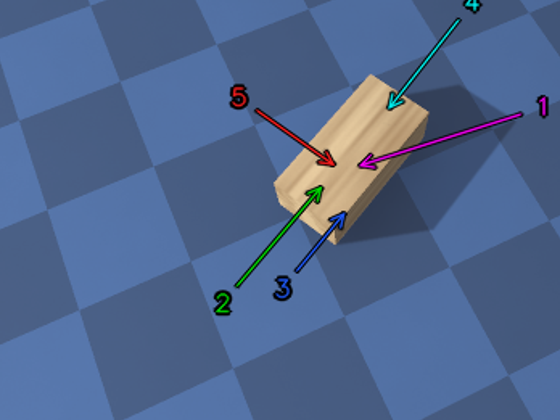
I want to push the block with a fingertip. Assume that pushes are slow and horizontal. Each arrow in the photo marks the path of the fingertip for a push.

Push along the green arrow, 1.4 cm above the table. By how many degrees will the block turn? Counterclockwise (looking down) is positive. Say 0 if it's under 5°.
0
